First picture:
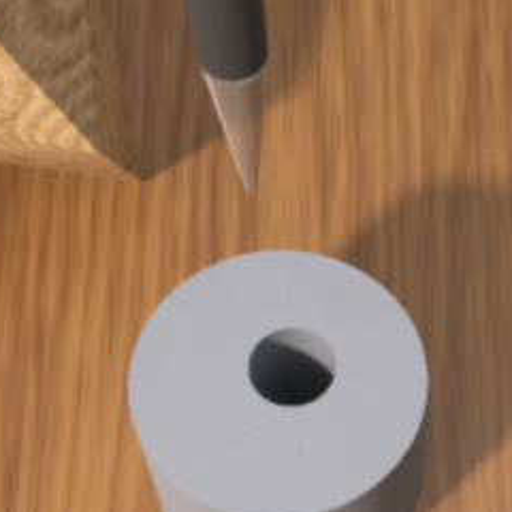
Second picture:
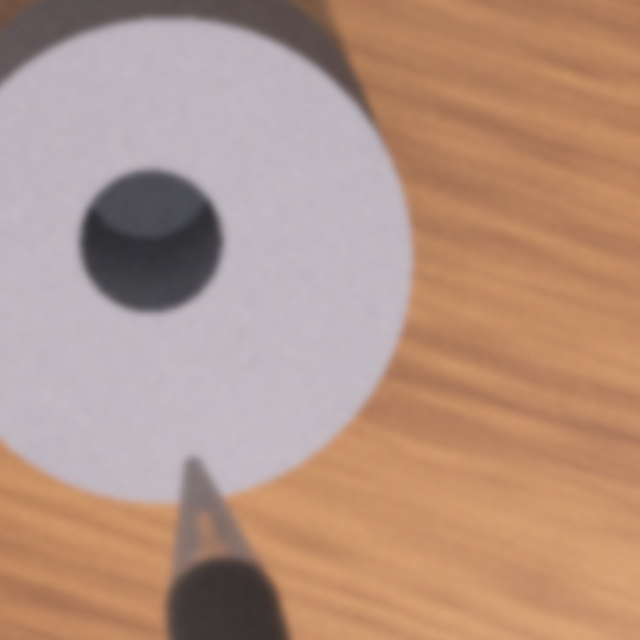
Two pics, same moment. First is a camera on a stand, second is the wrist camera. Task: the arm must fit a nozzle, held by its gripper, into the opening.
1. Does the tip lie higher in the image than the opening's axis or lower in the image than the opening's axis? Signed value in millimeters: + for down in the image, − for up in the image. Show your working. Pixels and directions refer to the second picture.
Tip at (193, 465), opening at (151, 242)
Gap along the axis ≈ 53.1 mm
Pushed straight in, it lands at (177, 270)
Its miss has a component of 28.5 px down in the image
Scale that way ≈ 11.1 px/mm
Offset = 28.5 / 11.1 = 2.6 mm
=> 2.6
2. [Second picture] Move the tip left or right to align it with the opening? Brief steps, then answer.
Tip at (193, 465), opening at (151, 242)
Gap along the axis ≈ 53.1 mm
Pushed straight in, it lands at (177, 270)
Its miss has a component of 26.5 px right
Scale that way ≈ 11.18 px/mm
Offset = 26.5 / 11.18 = 2.4 mm
=> left
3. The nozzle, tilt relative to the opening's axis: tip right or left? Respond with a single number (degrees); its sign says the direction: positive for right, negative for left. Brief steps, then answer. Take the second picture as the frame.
Tip at (193, 465)
20 mm back along its center line: (213, 565)
If it were straight, that would be at (201, 564)
The difference has a component of 12.6 px right
At about 15.14 px/mm, that's 12.6 / 15.14 = 0.8 mm
Its tail end leans asin(0.8 / 20) = 2° that way, so its tip points left
=> -2
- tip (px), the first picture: (251, 188)
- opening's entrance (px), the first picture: (292, 367)
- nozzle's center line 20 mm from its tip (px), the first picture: (238, 93)
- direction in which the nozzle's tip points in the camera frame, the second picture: [-0.04, -0.47, 0.88]
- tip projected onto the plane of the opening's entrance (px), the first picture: (280, 385)
